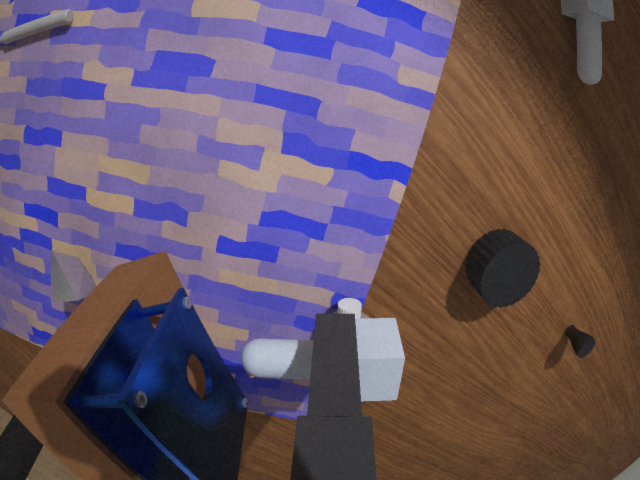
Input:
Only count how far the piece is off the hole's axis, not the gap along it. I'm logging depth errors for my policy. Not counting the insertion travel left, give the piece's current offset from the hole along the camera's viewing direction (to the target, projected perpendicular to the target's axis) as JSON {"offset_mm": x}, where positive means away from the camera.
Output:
{"offset_mm": 7}

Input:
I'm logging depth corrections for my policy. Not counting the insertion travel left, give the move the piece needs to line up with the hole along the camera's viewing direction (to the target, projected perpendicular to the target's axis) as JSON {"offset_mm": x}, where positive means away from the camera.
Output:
{"offset_mm": -7}

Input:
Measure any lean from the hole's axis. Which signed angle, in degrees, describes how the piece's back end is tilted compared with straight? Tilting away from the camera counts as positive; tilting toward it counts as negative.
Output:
+6°

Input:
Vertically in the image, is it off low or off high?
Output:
High

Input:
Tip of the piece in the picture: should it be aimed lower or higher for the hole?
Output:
lower

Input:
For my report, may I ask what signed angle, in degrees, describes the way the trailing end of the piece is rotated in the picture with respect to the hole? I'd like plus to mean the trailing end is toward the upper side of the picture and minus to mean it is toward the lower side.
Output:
-14°
